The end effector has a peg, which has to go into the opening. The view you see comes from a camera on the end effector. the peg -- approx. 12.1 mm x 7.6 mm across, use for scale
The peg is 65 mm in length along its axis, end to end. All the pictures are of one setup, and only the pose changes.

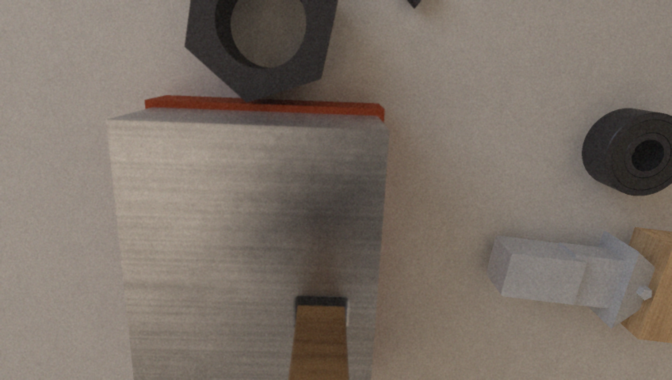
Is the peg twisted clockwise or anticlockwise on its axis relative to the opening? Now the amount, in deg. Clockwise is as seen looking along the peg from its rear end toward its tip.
0°
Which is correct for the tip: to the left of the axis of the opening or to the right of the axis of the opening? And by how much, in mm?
0 mm
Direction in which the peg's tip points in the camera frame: [-0.01, -0.28, 0.96]

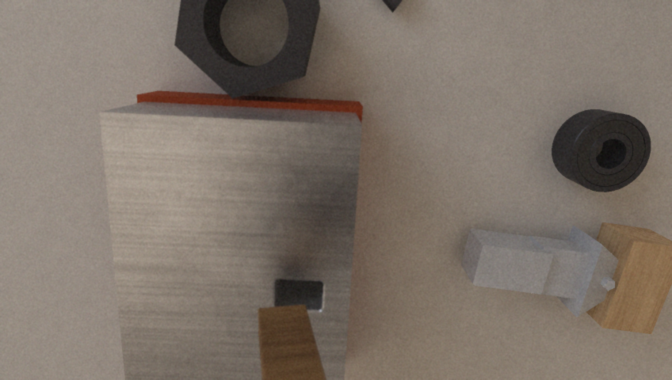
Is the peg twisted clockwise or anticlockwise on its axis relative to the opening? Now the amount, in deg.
1° anticlockwise
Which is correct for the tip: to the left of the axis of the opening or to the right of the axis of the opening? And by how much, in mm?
3 mm left
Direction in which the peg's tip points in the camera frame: [-0.21, -0.29, 0.93]

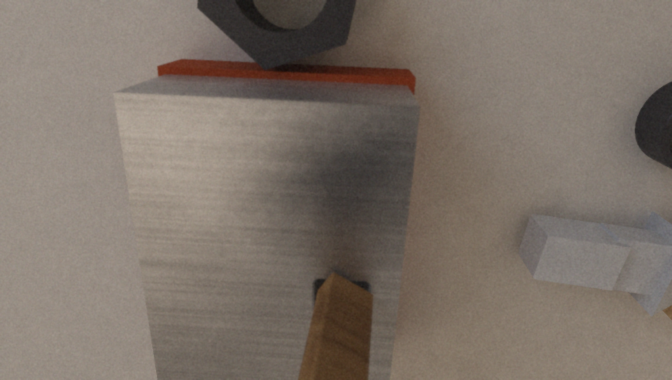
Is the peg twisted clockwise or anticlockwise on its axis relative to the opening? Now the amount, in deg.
30° clockwise
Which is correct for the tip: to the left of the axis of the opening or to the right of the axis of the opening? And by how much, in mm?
1 mm right
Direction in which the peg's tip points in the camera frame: [0.12, -0.48, 0.87]

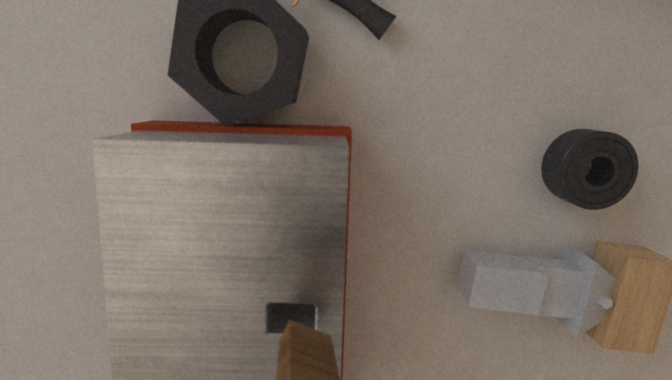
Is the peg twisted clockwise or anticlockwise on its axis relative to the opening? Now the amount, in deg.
23° clockwise
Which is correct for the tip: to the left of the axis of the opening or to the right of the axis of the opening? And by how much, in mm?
5 mm right
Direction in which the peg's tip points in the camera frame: [-0.10, -0.13, 0.99]

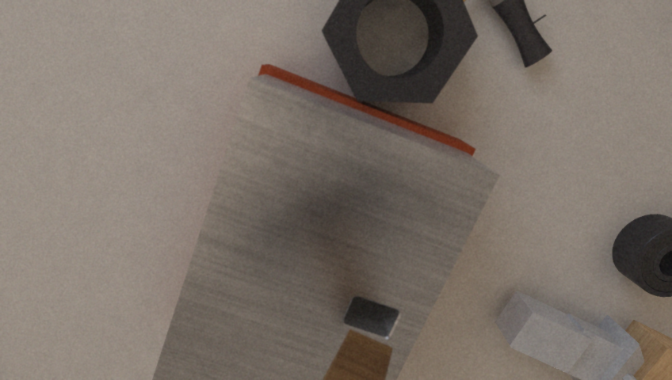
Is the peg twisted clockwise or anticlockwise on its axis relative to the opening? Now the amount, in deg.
3° anticlockwise
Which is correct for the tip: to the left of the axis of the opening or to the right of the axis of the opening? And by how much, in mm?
3 mm left
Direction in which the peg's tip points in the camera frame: [0.23, -0.06, 0.97]

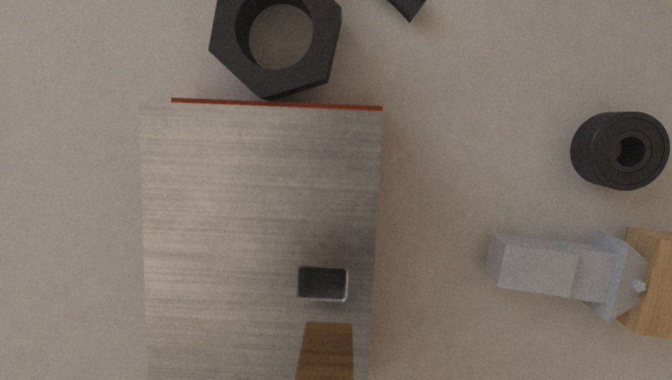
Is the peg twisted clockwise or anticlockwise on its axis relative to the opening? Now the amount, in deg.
0°
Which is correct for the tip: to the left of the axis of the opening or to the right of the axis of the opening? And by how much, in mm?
3 mm right
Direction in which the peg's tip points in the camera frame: [0.03, -0.16, 0.99]

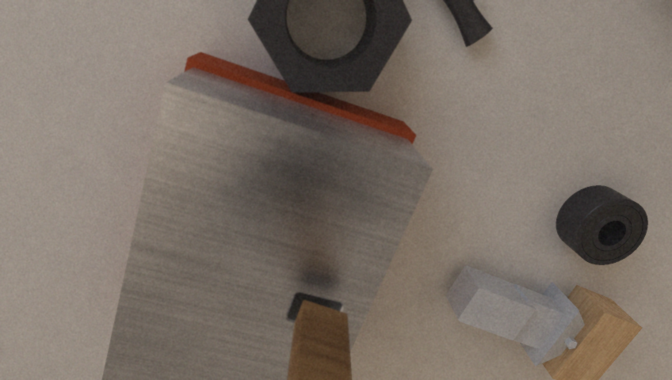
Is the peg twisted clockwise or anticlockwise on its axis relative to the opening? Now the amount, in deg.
1° clockwise
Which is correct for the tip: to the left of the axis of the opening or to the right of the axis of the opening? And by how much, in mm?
2 mm right
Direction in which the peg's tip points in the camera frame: [-0.01, -0.28, 0.96]

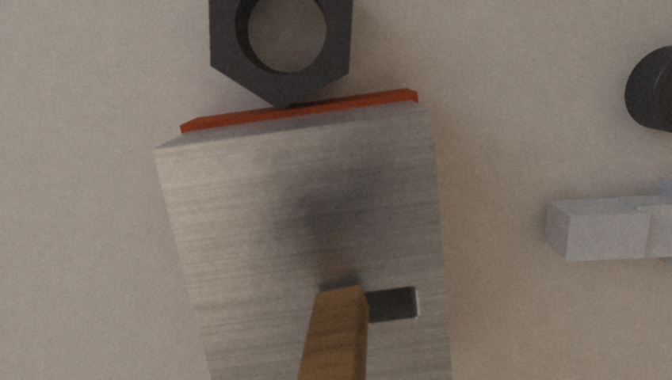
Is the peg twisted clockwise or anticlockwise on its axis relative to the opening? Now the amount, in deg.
10° anticlockwise
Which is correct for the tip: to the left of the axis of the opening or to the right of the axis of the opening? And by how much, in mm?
12 mm left
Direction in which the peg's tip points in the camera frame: [0.10, -0.42, 0.90]
